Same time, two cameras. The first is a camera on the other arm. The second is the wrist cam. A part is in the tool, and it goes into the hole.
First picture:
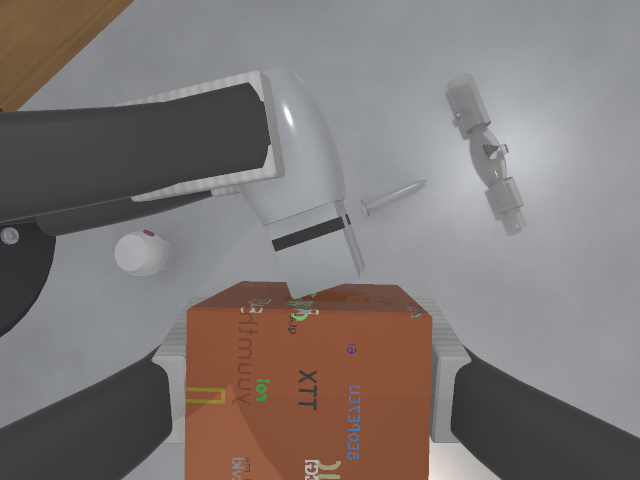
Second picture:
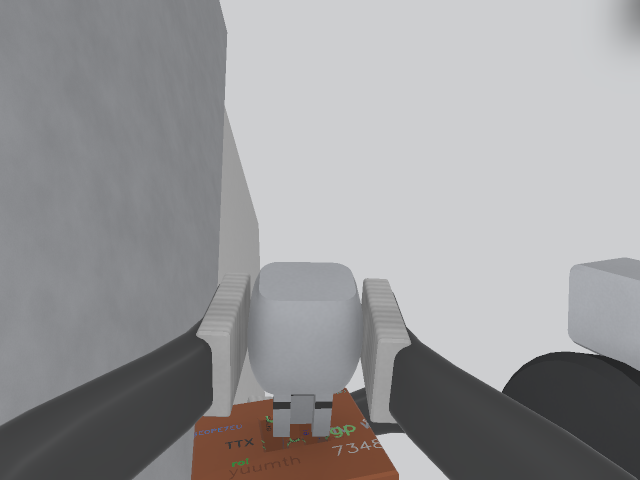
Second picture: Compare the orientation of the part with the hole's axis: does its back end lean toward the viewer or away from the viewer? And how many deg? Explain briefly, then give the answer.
If it were straight, the part would be seen about 61° from end-on
It's seen about 41° from end-on
Its back end leans 61 - 41 = 20° toward the viewer, so its leading end points away from the viewer
Answer: Toward, 20°
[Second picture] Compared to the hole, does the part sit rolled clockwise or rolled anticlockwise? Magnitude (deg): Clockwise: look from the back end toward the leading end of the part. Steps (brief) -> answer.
Across its leading end, its midline runs from (274, 415) to (325, 414)
Matched to the hole, that would run from (274, 418) to (325, 411)
So it's rolled about 9° clockwise
Answer: Clockwise, 9°
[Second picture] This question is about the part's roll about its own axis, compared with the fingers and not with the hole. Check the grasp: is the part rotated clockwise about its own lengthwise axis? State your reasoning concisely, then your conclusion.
Across its leading end, its midline runs from (274, 415) to (325, 414)
Square in the fingers, that would run from (274, 414) to (325, 416)
So it's rolled about 4° anticlockwise
Answer: No
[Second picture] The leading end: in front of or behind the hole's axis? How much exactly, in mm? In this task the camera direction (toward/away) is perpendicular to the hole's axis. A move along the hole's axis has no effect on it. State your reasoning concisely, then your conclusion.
The second picture: leading end at (300, 415), hole at (292, 428)
The first picture: leading end at (331, 283), hole at (328, 295)
Let g be the gap along the axis, d the offset away from the second picture's camera, and s the offset to the right in the second picture
s ≈ 2.2 mm
In the second picture it looks 3.0 mm out along the axis: 0.86 g + 0.51 d = 3.0
In the first picture it looks 0.6 mm across the axis (right is positive): 0.99 d - 0.16 s = 0.6
Solving: g = 2.9 mm, d = 1.0 mm
Answer: Behind, 1.0 mm
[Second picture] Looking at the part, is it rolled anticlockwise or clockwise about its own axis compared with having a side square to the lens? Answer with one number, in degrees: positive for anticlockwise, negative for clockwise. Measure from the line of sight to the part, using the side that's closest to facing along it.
4
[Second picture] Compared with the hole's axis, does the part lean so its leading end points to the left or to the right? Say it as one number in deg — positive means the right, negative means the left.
-5
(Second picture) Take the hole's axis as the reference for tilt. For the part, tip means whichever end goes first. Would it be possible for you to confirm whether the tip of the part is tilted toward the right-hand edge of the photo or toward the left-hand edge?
It is tilted toward the left-hand edge.
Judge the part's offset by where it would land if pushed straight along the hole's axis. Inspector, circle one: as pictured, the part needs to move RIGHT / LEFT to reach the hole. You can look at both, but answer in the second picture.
Left
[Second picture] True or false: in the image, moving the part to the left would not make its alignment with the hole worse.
True
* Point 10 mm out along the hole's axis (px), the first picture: (329, 248)
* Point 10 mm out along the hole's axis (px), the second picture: (290, 392)
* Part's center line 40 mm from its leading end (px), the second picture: (306, 288)
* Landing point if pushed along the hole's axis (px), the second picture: (300, 425)
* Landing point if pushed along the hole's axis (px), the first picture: (331, 297)
